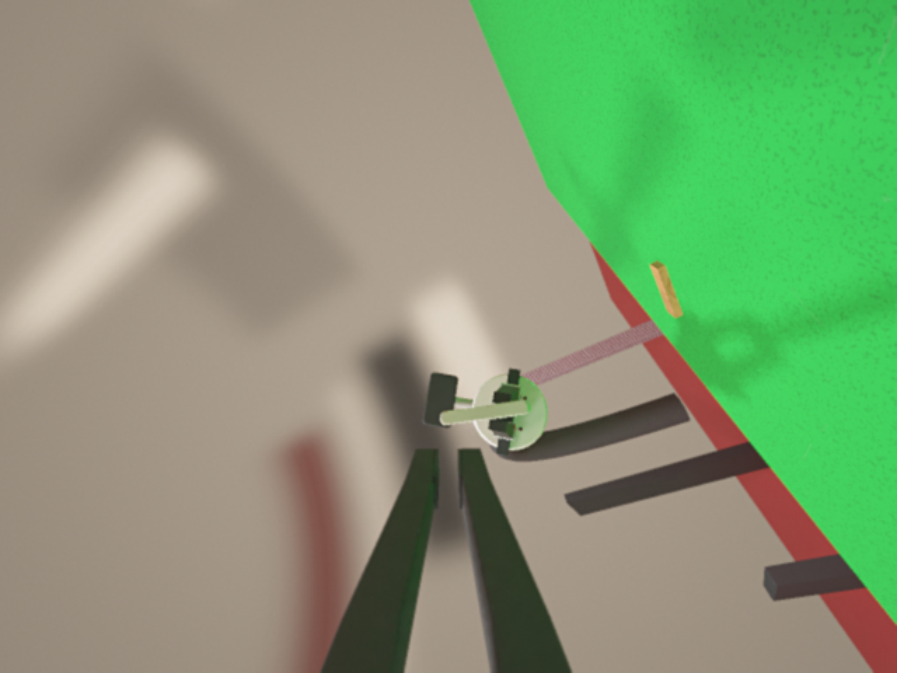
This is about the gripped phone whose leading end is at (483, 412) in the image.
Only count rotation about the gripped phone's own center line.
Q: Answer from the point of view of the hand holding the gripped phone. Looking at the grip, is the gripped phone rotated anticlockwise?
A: no

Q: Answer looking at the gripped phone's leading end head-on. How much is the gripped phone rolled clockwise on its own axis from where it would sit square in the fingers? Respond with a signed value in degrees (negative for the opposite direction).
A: -18
